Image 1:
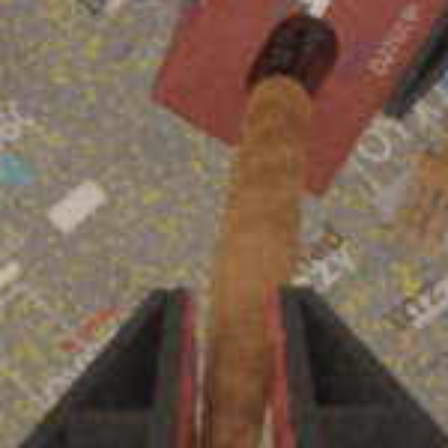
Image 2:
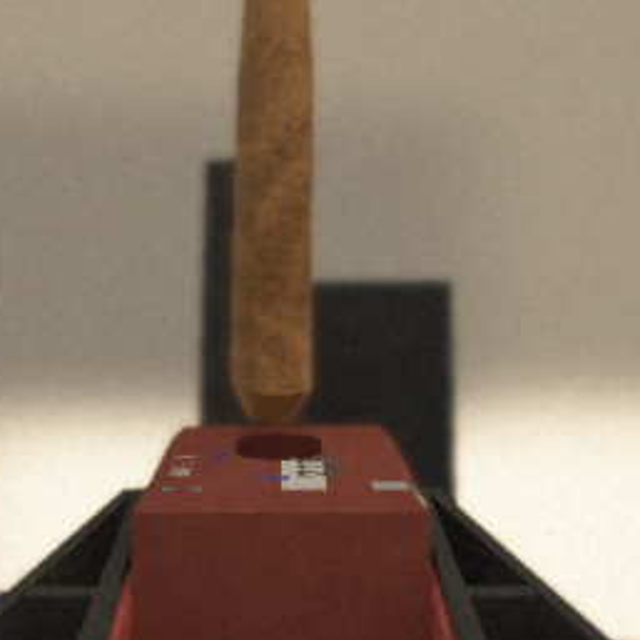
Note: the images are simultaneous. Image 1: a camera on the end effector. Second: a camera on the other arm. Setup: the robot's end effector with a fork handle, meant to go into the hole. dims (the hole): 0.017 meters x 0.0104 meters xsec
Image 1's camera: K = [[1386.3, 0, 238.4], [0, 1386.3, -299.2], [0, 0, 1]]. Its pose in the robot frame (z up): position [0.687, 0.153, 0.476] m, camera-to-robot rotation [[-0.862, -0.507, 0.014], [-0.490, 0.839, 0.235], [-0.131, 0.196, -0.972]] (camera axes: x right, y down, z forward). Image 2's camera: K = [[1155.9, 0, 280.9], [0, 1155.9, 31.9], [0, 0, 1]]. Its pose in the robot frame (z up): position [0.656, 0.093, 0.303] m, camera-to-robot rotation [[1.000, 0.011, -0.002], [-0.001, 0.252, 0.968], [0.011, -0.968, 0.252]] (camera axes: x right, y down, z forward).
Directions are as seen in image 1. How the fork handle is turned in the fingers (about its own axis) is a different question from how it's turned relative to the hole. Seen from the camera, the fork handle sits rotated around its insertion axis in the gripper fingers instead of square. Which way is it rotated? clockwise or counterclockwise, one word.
clockwise
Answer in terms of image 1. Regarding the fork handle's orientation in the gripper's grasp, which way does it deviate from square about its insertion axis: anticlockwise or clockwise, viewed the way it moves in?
Clockwise
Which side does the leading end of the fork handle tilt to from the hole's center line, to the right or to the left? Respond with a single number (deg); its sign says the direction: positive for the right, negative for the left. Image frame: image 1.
0
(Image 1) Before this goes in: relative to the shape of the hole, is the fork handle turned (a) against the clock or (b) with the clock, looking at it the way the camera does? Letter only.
a
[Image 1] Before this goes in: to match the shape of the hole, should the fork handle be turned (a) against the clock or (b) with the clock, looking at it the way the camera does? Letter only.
b
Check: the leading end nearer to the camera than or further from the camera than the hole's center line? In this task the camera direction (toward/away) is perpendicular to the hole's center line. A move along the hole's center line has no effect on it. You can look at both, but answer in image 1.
Further
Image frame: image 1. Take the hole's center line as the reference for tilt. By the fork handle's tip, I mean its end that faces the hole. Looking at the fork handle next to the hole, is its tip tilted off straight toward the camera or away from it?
Its tip is tilted off away from the camera.
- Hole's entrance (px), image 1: (292, 66)
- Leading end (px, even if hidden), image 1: (274, 115)
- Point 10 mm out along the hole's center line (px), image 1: (289, 94)
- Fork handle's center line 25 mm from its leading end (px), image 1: (264, 193)
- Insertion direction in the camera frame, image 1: [0.08, -0.13, 0.99]
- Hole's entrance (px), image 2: (278, 446)
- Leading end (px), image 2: (269, 417)
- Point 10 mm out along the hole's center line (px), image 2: (278, 361)
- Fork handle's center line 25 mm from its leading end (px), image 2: (272, 218)
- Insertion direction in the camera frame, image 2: [0.00, 0.99, -0.16]
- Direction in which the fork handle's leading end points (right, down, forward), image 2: [-0.02, 0.99, -0.14]
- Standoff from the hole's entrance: 2.3 mm
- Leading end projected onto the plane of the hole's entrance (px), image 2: (268, 436)
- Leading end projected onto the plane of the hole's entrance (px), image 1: (275, 109)
